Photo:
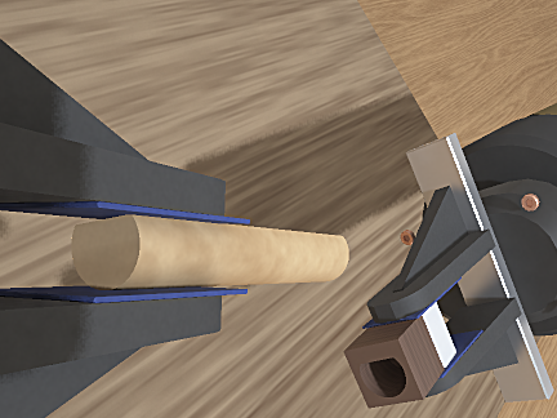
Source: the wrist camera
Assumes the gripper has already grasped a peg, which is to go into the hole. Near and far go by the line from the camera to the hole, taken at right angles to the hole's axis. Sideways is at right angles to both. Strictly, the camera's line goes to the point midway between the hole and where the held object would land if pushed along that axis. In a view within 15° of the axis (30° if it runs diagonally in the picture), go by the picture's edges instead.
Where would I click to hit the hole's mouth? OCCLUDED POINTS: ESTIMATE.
(382, 375)

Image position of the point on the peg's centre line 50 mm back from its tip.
(119, 245)

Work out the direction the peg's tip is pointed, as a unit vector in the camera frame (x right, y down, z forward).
[0.38, 0.03, 0.93]

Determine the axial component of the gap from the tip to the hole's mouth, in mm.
17.3 mm

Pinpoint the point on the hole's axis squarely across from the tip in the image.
(347, 415)

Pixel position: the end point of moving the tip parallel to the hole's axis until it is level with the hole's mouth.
(365, 227)

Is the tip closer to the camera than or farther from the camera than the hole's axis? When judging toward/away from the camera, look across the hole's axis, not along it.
closer

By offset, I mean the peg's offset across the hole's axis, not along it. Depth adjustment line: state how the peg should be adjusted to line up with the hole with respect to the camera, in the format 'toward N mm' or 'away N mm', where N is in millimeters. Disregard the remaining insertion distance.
away 23.3 mm

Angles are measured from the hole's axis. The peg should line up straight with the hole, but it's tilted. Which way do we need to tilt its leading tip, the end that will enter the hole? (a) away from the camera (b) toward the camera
b

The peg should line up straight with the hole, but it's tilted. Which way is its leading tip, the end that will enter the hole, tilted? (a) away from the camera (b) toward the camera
a

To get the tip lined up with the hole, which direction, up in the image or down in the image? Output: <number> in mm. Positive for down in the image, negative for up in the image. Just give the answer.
26.6

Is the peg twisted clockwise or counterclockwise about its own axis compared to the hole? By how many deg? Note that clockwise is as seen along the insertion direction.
clockwise, 9 degrees

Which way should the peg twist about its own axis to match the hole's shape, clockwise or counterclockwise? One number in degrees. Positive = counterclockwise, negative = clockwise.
9

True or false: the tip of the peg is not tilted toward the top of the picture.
True

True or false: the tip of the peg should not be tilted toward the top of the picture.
False
